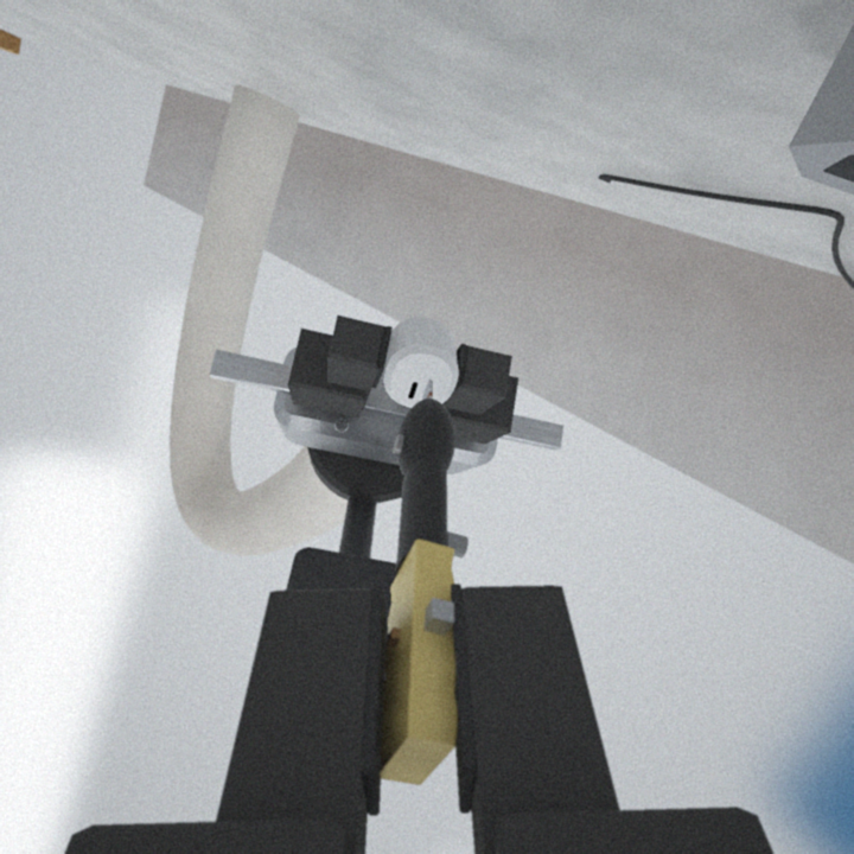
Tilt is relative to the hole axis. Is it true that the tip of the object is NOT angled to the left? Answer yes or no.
yes
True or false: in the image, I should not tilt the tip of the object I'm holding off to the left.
False
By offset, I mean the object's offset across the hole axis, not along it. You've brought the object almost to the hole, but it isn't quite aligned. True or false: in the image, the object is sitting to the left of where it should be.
False
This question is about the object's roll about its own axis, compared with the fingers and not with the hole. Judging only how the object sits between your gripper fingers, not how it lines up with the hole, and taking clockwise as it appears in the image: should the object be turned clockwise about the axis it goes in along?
No
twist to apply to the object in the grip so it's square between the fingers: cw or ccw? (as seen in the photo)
ccw
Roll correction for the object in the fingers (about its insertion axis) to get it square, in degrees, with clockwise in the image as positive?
-20°
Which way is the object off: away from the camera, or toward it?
toward
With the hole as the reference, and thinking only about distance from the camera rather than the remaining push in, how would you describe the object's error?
Closer to the camera than the target
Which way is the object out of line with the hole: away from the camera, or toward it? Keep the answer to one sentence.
It is out of line toward the camera.
